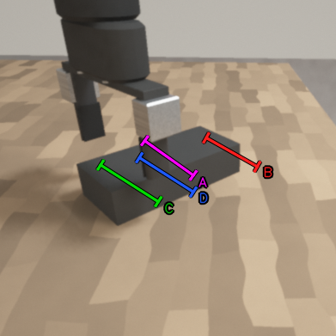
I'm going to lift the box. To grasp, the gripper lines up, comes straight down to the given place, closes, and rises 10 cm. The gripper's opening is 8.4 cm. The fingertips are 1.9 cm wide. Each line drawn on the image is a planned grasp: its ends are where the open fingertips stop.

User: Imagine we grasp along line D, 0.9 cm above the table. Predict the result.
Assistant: It's held firmly, and lifts cleanly.
